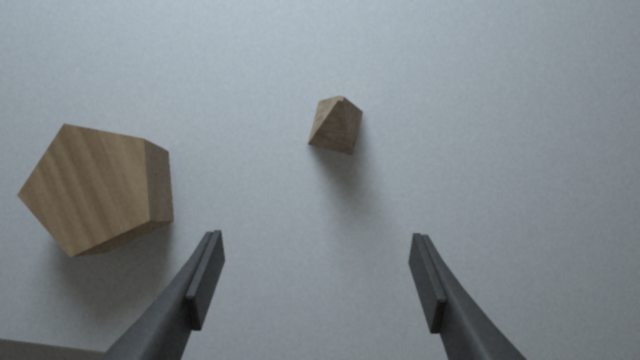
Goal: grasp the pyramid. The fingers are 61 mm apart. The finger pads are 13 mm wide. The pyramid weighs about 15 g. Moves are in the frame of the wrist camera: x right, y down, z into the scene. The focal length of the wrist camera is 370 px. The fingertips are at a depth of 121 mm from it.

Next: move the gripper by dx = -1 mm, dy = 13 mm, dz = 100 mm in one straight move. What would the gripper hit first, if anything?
Nothing

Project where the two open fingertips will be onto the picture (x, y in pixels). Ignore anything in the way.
(266, 236) and (368, 238)
